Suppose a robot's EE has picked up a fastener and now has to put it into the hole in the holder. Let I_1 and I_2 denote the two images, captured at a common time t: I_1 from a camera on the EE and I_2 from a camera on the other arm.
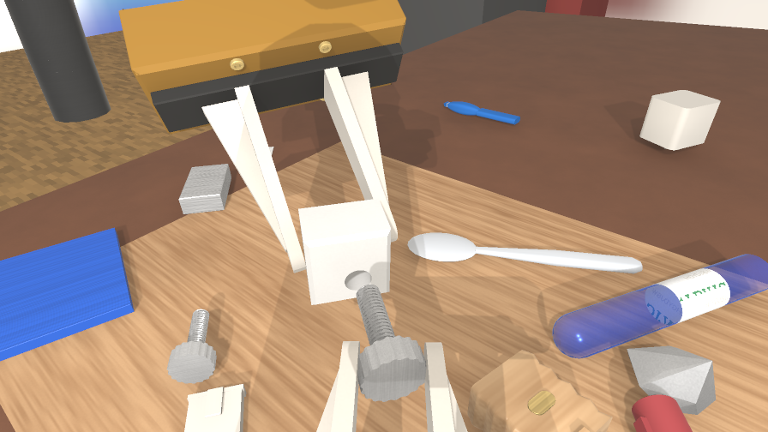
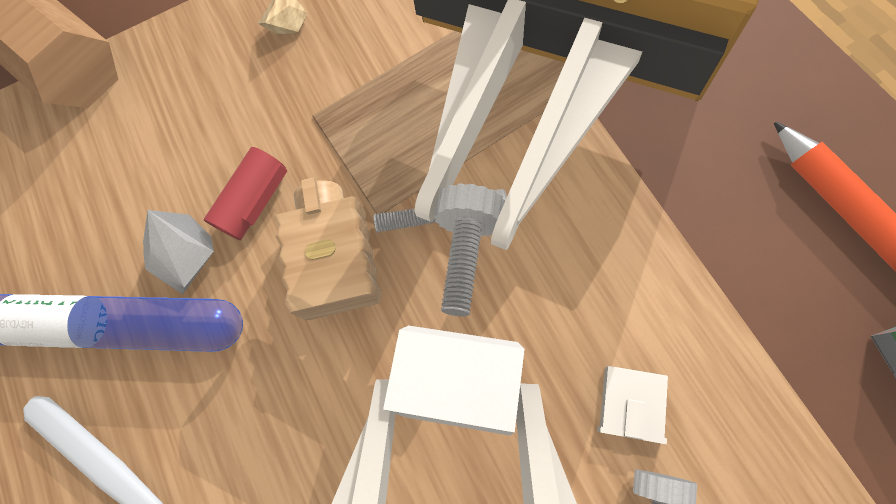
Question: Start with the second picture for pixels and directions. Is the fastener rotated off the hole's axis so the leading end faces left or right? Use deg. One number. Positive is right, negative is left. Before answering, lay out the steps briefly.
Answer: Leading end at [455, 312]
30 mm back along its center line: [470, 209]
If it were straight, that would be at [472, 209]
The difference has a component of 2.2 px left
At about 3.56 px/mm, that's 2.2 / 3.56 = 0.6 mm
Its tail end leans asin(0.6 / 30) = 1° that way, so its leading end points right
So: +1
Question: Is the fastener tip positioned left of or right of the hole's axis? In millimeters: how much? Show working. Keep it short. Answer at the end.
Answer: Leading end at [455, 312], hole at [456, 346]
Gap along the axis ≈ 8.3 mm
Pushed straight in, it lands at [450, 343]
Its miss has a component of 6.8 px left
Scale that way ≈ 3.88 px/mm
Offset = 6.8 / 3.88 = 1.8 mm
So: Left, 1.8 mm
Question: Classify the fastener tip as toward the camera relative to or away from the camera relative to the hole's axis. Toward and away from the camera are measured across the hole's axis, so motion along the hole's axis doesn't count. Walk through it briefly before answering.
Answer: The second picture: leading end at [455, 312], hole at [456, 346]
The first picture: leading end at [367, 292], hole at [358, 280]
Let g be the gap along the axis, d the offset away from the second picture's camera, and s the offset to the right in the second picture
s ≈ -1.7 mm
In the second picture it looks 8.5 mm out along the axis: 0.99 g - 0.17 d = 8.5
In the first picture it looks 4.6 mm out along the axis: 0.72 g + 0.69 d - 0.04 s = 4.6
Solving: g = 8.2 mm, d = -2.0 mm
So: Toward
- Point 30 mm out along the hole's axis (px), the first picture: [377, 352]
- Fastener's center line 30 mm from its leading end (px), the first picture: [392, 371]
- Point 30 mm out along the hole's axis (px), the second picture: [473, 240]
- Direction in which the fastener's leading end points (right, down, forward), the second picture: [-0.15, 0.93, -0.34]
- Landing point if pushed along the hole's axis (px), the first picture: [362, 275]
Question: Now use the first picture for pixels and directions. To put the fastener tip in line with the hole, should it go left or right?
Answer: Left
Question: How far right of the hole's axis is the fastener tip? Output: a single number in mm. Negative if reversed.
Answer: +1.9
